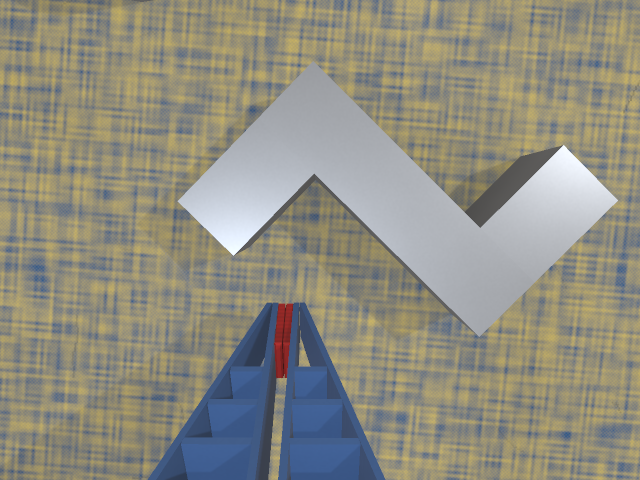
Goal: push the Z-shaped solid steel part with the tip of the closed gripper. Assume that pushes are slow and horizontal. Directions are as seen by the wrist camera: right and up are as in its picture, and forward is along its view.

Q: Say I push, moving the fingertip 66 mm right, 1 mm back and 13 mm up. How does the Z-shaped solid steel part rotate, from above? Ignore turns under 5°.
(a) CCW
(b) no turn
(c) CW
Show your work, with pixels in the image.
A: The push goes from (286, 319) to (524, 275).
In the image, it goes mostly right.
The center of mass is at (390, 201). Projected to the push's height, it's at (395, 201).
The push's line passes below the center of mass.
Pushing right, below the center of mass, turns it counterclockwise.
Answer: a

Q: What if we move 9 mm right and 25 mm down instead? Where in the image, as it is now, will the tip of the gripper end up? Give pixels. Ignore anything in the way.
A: (318, 408)

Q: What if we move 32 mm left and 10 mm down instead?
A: (173, 355)
